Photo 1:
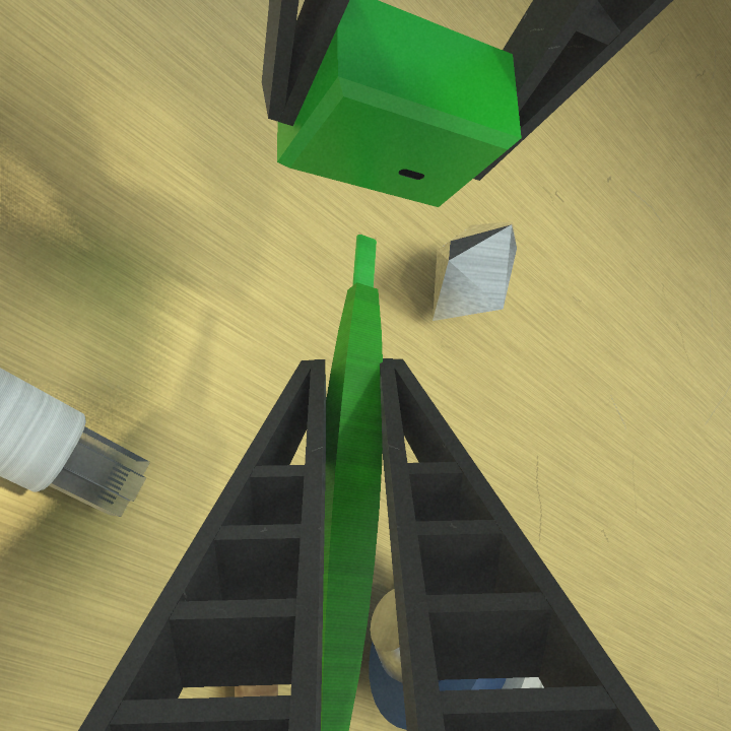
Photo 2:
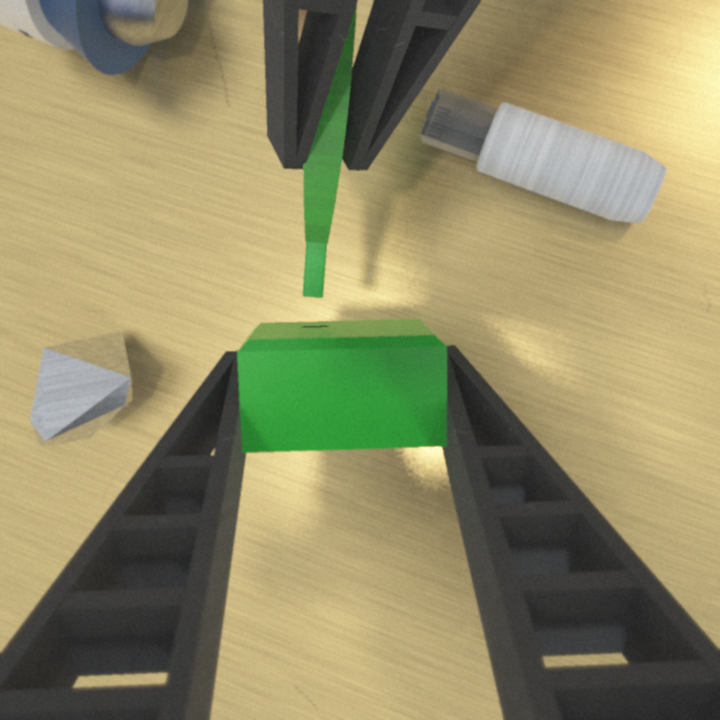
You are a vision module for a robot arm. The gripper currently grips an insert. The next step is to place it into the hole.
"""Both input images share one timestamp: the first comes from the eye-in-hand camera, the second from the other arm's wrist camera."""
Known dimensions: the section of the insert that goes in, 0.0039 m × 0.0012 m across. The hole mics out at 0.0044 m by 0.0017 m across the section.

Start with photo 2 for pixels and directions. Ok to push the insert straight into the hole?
No. Swing the insert's back end 6° left, pivoting on its tip. Move the insert 16.4 mm to the near side. Then push it straight in.
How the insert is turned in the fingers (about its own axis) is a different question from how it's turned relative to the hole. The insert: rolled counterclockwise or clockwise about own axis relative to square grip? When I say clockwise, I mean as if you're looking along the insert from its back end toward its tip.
Clockwise
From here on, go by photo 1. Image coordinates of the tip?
(366, 238)
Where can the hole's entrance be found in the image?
(411, 174)
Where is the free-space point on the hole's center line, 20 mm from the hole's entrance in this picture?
(417, 291)
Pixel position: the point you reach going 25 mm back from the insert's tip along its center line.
(356, 372)
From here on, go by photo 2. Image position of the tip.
(312, 297)
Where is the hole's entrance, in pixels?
(315, 326)
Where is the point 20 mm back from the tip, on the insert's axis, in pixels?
(320, 185)
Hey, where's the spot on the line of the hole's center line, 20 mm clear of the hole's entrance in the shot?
(311, 200)
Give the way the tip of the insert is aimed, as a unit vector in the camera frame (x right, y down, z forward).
[-0.09, 0.98, 0.18]
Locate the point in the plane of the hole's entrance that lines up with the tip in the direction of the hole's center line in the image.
(313, 314)
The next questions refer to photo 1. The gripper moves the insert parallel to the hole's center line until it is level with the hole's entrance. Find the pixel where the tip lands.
(366, 221)
